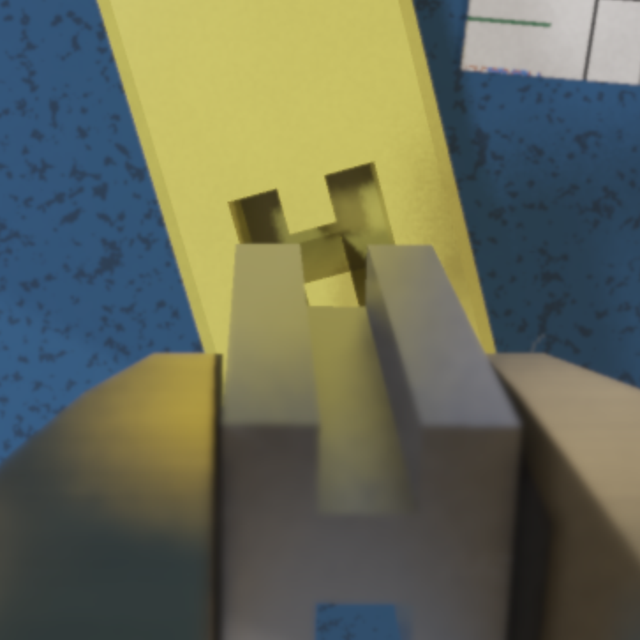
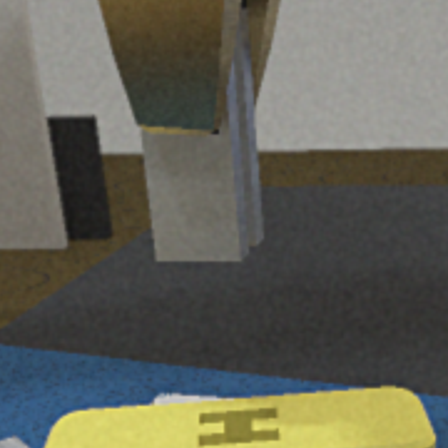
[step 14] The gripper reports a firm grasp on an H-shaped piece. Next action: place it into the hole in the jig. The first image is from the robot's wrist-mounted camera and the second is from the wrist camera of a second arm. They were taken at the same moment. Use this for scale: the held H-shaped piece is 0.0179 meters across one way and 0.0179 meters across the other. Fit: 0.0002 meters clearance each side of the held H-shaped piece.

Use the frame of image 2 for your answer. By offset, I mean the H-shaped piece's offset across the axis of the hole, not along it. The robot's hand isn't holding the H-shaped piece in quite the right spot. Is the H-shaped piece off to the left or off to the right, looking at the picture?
It's off to the left.
